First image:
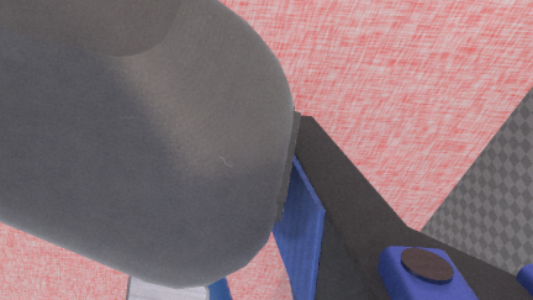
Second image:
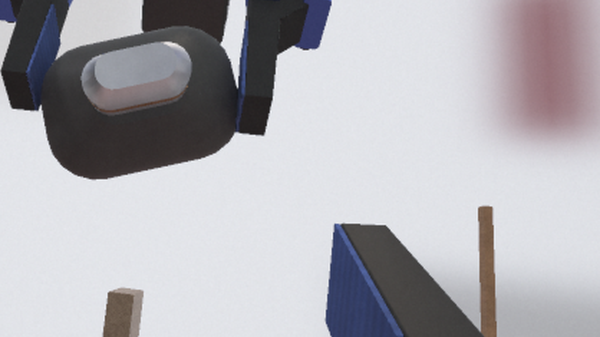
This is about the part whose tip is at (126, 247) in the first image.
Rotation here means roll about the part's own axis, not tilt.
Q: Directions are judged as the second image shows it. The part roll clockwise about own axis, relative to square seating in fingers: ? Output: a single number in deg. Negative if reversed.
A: -19
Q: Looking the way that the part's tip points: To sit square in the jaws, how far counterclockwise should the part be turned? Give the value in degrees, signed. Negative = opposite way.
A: 19
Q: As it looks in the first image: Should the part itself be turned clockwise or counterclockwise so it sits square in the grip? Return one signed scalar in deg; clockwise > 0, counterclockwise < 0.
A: -19
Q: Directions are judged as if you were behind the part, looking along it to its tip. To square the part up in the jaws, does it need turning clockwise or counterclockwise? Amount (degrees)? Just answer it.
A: counterclockwise, 19°
